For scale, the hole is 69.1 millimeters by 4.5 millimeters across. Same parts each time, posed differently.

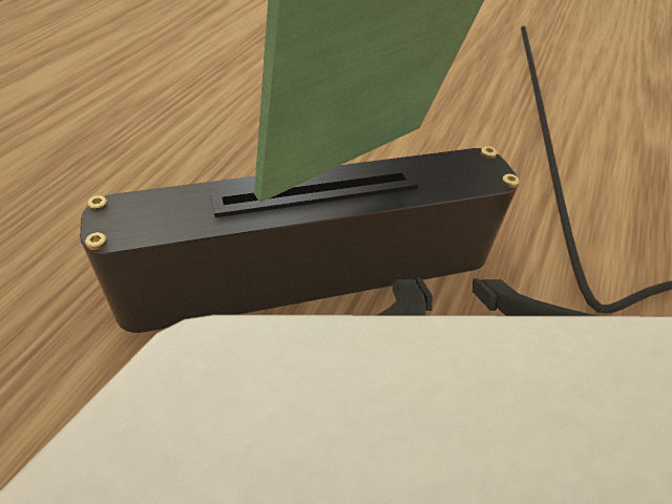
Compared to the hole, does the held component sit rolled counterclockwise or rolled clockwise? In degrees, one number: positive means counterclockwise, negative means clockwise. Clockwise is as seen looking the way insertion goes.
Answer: 20
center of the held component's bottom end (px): (342, 158)

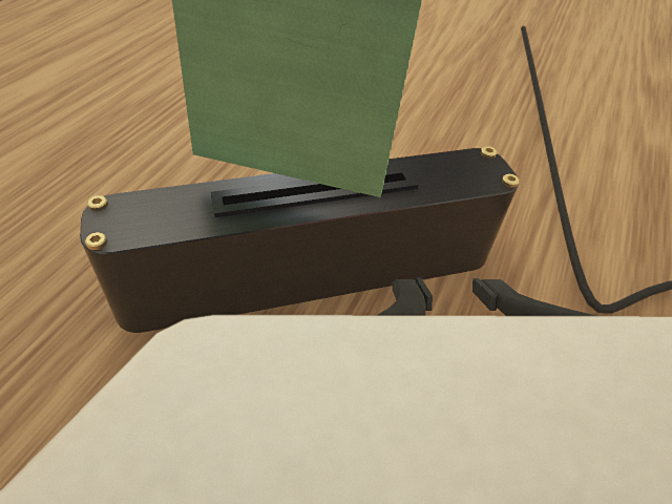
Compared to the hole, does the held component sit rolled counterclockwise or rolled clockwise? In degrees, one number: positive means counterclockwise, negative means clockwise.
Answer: -29
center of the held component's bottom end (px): (286, 172)

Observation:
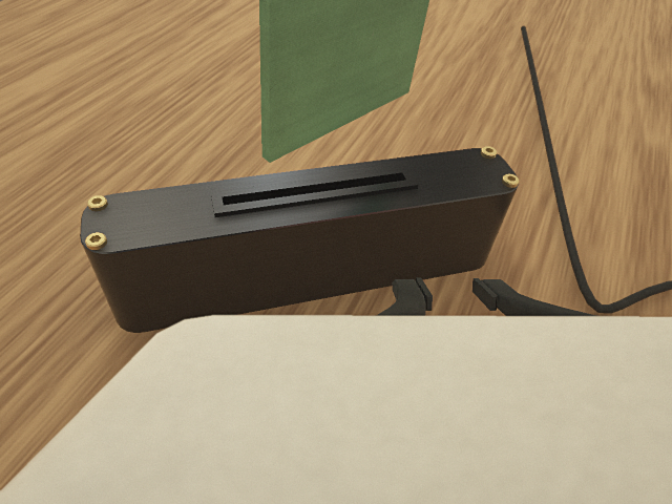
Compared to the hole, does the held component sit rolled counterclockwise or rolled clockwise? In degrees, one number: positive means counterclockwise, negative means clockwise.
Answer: 29
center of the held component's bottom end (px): (342, 122)

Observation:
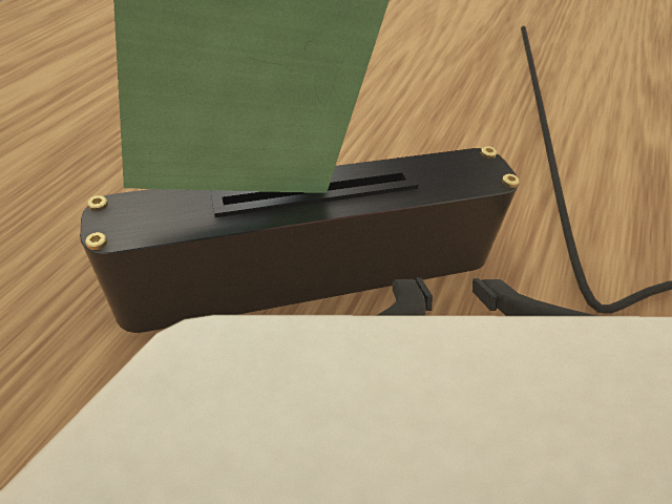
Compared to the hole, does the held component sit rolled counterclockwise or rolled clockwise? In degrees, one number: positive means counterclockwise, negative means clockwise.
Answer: -1
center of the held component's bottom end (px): (231, 187)

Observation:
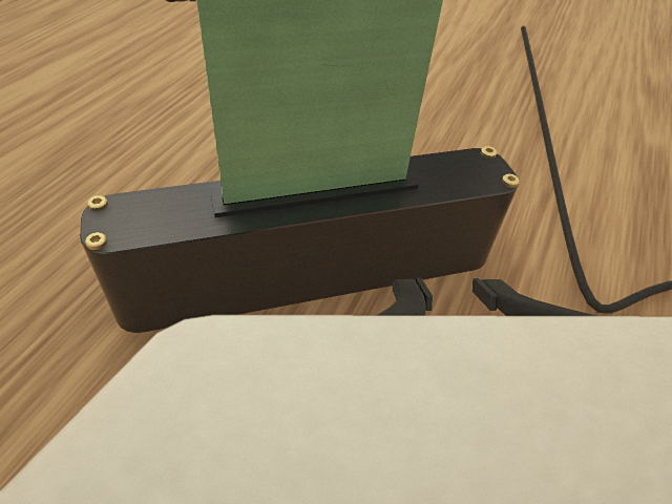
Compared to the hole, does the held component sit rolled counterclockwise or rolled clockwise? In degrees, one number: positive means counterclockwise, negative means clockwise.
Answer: 0
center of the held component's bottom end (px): (317, 187)

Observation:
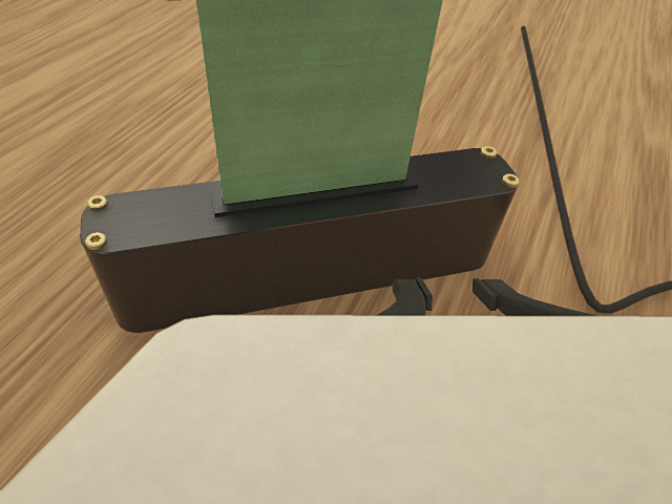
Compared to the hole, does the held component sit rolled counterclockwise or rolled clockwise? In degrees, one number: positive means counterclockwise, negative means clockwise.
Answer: 0
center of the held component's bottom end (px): (317, 188)

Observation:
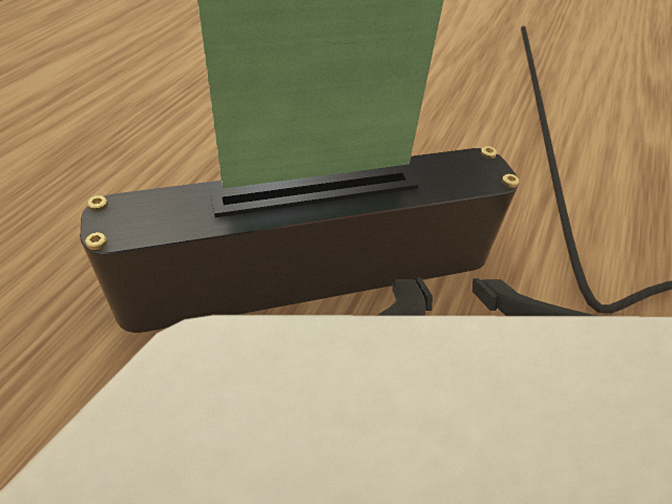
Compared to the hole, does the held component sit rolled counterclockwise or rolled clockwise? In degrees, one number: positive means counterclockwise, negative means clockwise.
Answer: 0
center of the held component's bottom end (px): (318, 172)

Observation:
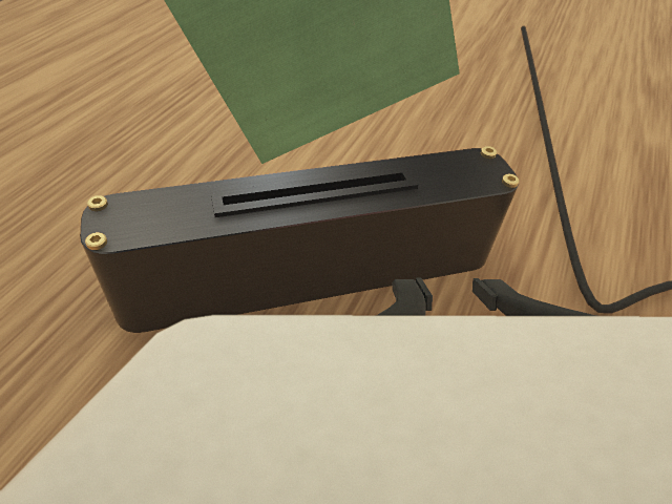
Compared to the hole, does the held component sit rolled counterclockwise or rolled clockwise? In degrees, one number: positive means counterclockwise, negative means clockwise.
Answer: 0
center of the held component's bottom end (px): (357, 116)
